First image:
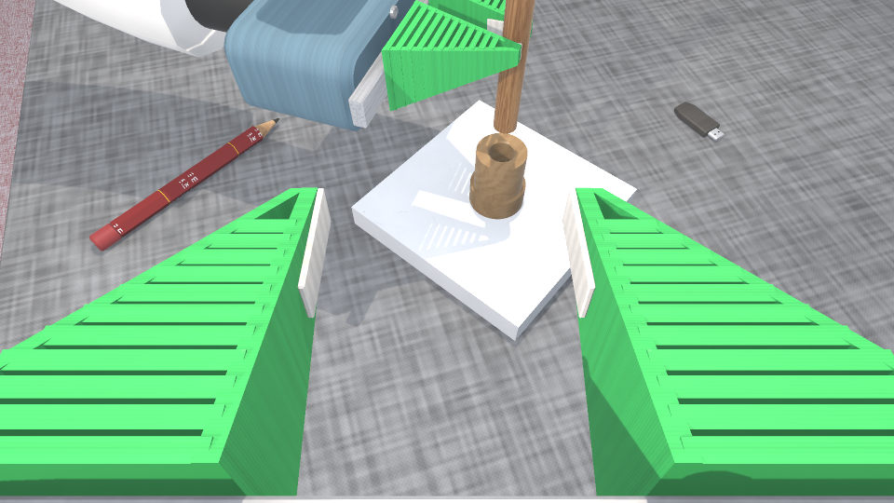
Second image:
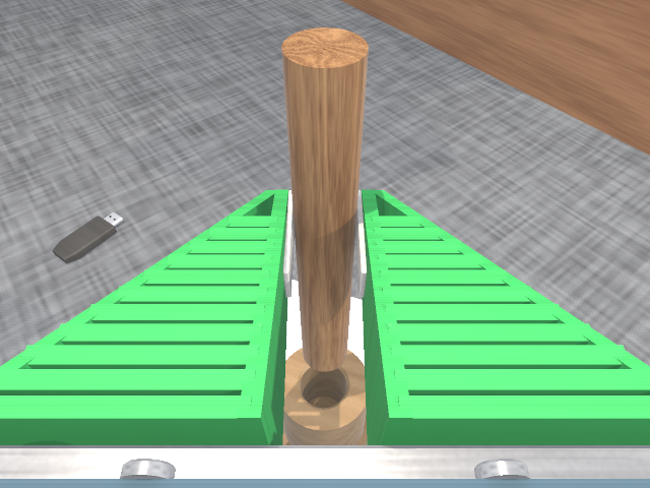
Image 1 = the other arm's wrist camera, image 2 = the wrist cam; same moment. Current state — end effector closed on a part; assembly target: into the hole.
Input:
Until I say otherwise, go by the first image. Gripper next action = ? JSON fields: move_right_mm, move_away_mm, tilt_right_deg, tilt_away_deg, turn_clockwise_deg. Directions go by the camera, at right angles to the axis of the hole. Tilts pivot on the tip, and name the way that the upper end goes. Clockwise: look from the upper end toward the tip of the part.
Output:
{"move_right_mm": 0.0, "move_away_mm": 0.5, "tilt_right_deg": 0, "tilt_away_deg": 0, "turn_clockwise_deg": 0}
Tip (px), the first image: (505, 125)
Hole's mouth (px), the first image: (501, 151)
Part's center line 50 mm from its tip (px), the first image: (516, 36)
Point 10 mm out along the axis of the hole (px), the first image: (503, 137)
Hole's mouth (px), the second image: (323, 383)
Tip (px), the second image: (324, 351)
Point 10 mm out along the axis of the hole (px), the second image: (323, 367)
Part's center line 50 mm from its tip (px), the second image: (325, 210)
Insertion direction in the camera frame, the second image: [0.00, 0.67, 0.74]
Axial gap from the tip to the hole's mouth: 18.6 mm
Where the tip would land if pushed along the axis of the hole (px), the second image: (324, 383)
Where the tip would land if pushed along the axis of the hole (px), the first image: (501, 151)
